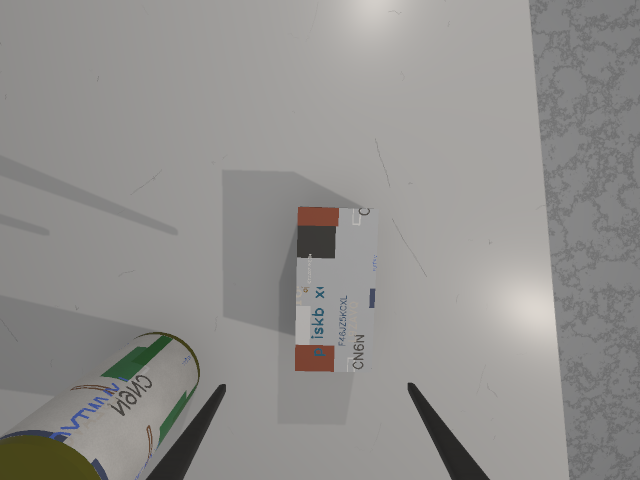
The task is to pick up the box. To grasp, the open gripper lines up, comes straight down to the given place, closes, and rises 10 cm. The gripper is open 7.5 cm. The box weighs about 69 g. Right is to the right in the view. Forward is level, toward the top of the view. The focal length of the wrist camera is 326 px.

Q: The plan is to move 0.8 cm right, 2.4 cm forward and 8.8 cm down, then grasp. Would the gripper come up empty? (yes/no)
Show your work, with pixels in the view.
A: Open fingertips: [272, 281] and [383, 280]
Their height above the table: 3.6 cm
Way in: clear.
The fingers overlap it by 1.8 cm from their tips.
Width at the pads: 4.8 cm
Once gripped, the pads press on it head-on.
Weight: about 69 g
Center of mass: [333, 282], 0.5 cm horizontally from the middle of where it's gripped
The pads can hold that.
Answer: no

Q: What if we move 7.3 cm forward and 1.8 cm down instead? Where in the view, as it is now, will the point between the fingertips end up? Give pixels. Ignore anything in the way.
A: [316, 208]

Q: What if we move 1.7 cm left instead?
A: [277, 387]

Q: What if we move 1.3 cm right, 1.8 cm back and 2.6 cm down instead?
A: [343, 391]
